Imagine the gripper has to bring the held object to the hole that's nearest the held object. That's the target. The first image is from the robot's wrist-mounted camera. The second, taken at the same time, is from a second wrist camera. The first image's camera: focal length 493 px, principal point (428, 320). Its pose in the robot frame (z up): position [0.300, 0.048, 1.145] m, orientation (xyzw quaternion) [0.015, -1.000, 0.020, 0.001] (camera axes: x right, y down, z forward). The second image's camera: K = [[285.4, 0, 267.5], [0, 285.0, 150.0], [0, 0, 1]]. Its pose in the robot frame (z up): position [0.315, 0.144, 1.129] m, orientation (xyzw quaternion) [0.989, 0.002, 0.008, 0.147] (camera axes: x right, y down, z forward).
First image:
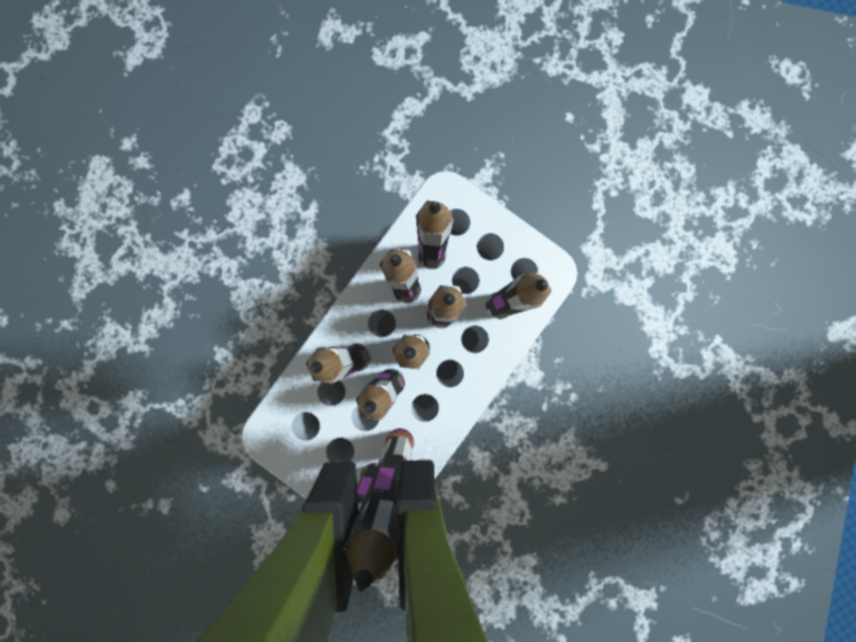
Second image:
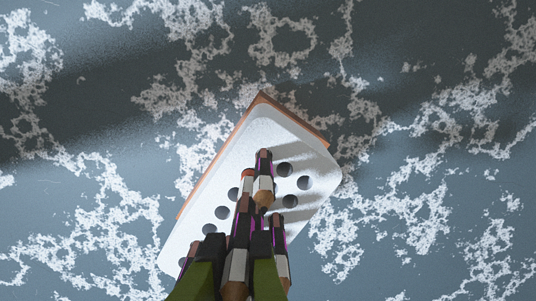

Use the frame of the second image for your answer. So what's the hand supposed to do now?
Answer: It's lined up and straight, so push it straight in.

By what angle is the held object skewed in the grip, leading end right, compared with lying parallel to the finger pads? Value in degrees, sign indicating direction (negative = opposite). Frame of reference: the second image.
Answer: 0
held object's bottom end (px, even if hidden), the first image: (399, 442)
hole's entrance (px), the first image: (399, 442)
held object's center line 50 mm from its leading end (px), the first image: (388, 486)
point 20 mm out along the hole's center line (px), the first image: (396, 456)
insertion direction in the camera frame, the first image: [0.00, 0.04, 1.00]
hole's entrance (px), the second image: (249, 175)
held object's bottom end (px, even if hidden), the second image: (249, 175)
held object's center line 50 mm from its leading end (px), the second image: (243, 222)
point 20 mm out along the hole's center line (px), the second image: (247, 190)
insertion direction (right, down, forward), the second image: [-0.02, -0.29, 0.96]
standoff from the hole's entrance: 0 mm
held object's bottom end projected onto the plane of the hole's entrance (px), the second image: (249, 175)
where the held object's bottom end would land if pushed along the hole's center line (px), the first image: (399, 442)

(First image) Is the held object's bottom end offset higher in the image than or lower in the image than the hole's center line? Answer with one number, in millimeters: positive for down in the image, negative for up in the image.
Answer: 0
